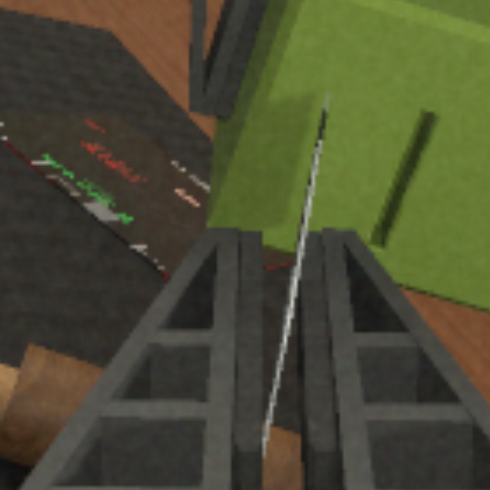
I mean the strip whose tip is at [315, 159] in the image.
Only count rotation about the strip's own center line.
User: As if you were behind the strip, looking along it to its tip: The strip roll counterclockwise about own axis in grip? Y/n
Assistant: no
